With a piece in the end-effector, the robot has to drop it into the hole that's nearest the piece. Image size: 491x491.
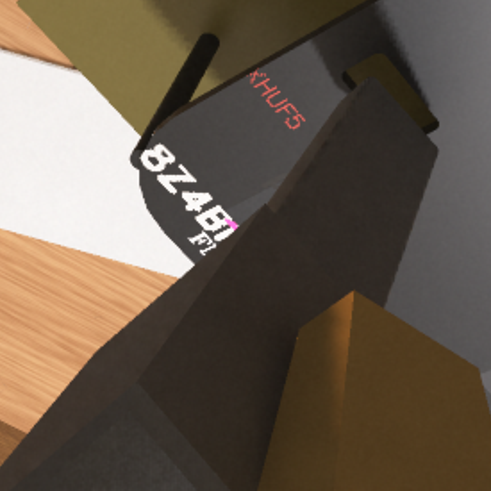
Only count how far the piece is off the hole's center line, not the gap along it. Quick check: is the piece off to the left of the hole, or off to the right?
It's off to the right.
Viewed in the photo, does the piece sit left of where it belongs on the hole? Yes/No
No
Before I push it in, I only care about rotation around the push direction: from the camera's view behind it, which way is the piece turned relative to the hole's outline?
Counterclockwise
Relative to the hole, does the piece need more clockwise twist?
Yes.
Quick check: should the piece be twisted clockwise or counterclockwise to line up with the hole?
clockwise
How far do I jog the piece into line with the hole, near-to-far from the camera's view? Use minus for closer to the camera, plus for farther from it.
-2 mm
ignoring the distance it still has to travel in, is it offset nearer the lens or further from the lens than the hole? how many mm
further from the lens, 2 mm
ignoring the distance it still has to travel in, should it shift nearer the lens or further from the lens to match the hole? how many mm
nearer the lens, 2 mm
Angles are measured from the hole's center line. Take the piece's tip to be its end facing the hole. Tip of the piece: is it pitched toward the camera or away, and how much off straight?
Away, 17°
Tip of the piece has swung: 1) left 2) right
2
